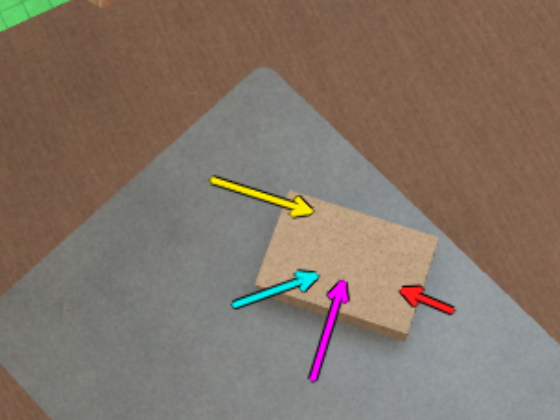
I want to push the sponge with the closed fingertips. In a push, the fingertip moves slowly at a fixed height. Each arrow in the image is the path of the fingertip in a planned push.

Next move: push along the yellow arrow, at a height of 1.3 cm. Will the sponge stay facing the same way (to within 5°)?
No
